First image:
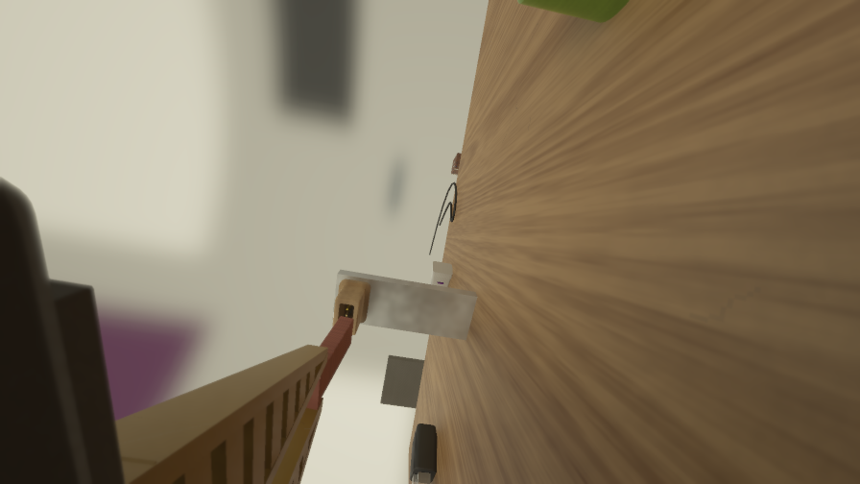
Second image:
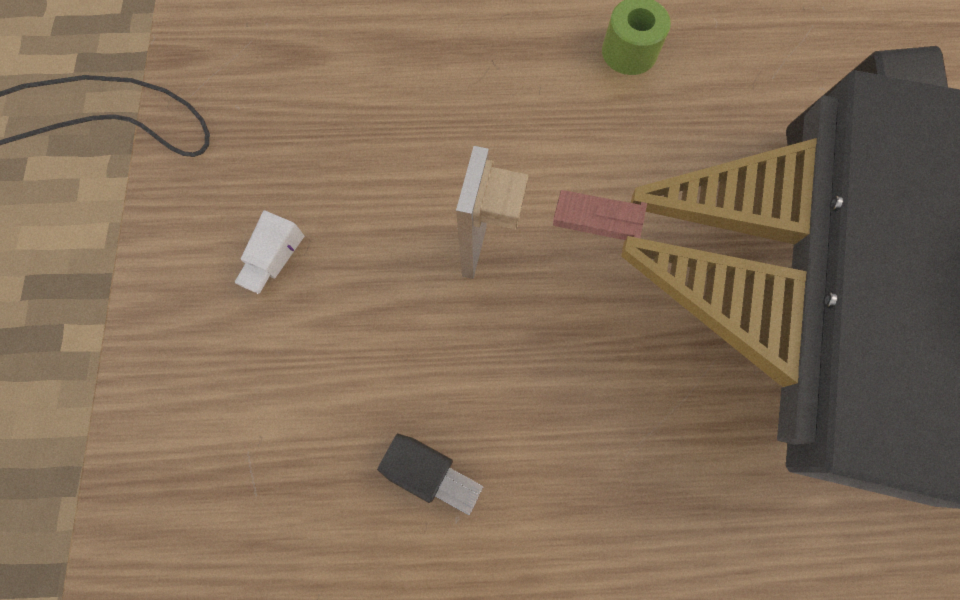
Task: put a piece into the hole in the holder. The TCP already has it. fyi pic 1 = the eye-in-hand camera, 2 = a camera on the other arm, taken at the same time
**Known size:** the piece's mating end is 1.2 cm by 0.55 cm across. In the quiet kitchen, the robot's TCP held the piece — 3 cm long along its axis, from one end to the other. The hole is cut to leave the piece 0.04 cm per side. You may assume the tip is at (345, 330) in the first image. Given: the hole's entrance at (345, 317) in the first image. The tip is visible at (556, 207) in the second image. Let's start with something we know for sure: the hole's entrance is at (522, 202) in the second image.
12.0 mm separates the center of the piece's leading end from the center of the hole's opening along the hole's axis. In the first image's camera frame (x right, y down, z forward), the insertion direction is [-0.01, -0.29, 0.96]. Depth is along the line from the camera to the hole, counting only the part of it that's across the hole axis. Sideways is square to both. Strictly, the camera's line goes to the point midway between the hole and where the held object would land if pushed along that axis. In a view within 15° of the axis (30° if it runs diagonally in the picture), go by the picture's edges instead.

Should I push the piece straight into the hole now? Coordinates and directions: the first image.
No. Tilt the piece's back end 5 degrees right and 3 degrees to the near side, pivoting on its tip. Shift the piece 2.3 mm left and 3.1 mm to the far side. Then push it straight in.
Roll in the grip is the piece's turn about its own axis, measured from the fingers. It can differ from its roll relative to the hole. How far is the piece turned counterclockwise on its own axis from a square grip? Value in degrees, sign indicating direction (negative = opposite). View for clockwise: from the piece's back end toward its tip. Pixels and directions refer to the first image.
0
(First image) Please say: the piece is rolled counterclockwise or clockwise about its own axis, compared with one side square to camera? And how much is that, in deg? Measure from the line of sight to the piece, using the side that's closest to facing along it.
21 degrees counterclockwise
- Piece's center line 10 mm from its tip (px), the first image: (335, 346)
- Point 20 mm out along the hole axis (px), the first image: (330, 347)
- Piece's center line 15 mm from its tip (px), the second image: (599, 216)
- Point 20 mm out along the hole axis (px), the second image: (579, 214)
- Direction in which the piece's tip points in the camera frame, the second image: [-0.96, -0.22, 0.16]
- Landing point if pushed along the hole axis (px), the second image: (523, 200)
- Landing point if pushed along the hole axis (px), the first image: (353, 313)
